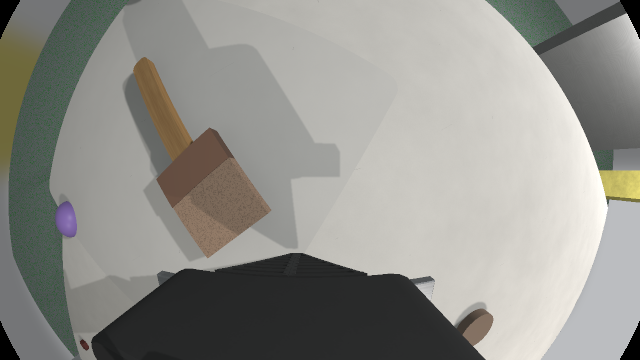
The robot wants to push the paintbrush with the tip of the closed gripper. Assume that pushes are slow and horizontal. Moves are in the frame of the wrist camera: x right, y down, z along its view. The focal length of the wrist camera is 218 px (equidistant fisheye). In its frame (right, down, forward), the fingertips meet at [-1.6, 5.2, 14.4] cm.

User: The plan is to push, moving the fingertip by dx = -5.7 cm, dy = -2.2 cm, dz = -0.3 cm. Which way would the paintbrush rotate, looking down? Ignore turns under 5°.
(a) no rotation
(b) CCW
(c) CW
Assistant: c

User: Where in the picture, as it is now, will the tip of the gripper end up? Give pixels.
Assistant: [217, 222]

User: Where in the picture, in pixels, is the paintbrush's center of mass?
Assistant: [186, 158]

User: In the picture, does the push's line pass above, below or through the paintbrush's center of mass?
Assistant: Below it
